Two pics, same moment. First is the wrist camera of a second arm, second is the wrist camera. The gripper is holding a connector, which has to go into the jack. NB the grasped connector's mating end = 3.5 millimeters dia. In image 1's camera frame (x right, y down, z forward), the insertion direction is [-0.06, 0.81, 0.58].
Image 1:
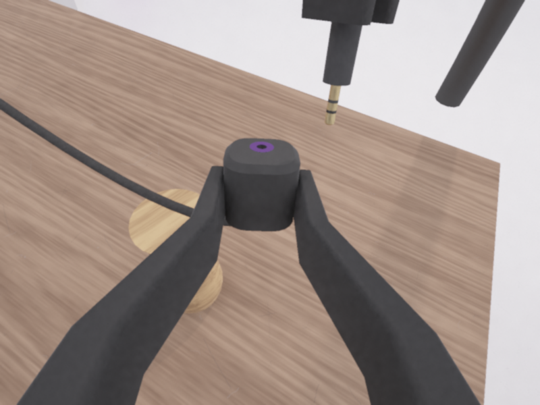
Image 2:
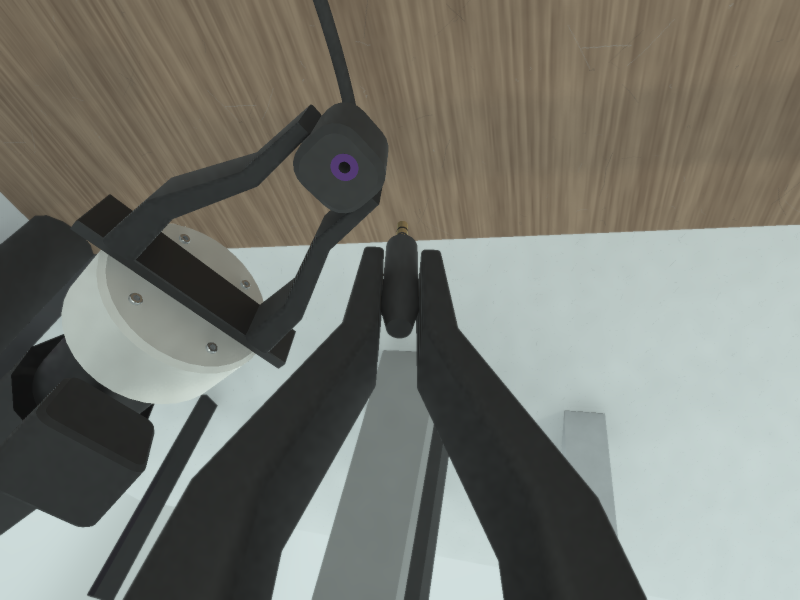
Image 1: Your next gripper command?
Move the connector 22.8 mm left and 6.6 mm to the near side. Then push it straight in.
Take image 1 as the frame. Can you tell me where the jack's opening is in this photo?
(261, 146)
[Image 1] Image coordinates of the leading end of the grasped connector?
(329, 123)
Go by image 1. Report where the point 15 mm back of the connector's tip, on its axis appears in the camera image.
(337, 79)
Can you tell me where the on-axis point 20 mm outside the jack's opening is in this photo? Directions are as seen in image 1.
(264, 88)
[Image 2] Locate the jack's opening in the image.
(344, 167)
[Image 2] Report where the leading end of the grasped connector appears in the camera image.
(402, 224)
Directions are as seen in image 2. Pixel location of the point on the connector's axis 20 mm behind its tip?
(401, 259)
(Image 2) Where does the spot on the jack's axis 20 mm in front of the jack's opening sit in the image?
(335, 195)
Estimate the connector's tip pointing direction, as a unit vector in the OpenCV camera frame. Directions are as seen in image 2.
[0.02, -0.61, 0.79]
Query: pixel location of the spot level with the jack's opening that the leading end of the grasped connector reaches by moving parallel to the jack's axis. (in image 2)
(402, 212)
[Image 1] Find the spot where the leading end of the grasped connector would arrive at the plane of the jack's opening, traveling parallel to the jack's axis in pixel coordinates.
(325, 145)
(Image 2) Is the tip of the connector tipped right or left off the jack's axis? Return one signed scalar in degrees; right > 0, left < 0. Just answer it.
0.1
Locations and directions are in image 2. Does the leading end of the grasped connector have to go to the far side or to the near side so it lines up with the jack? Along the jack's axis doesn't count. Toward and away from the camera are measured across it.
Near side
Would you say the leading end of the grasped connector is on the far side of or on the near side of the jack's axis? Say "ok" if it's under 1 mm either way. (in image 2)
Far side
